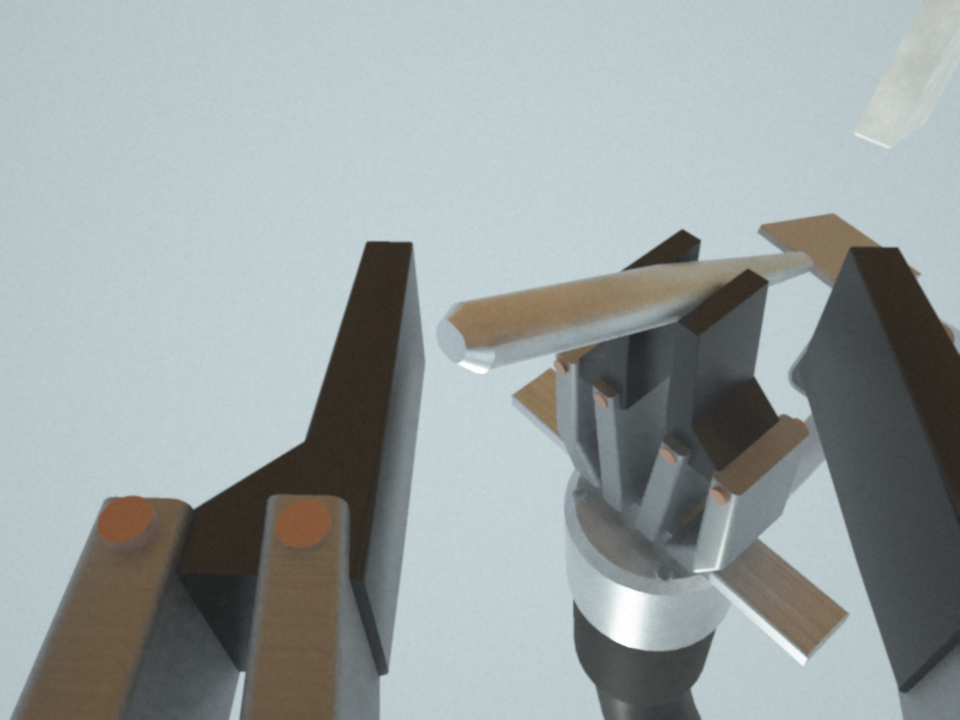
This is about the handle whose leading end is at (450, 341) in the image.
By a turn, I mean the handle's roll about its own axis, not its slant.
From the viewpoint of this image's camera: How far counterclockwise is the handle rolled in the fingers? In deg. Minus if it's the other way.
-6
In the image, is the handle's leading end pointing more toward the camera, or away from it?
toward
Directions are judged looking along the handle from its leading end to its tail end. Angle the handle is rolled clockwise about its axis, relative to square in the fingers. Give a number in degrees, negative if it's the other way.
6
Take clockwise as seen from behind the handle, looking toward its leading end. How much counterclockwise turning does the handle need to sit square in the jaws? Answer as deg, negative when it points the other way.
-6
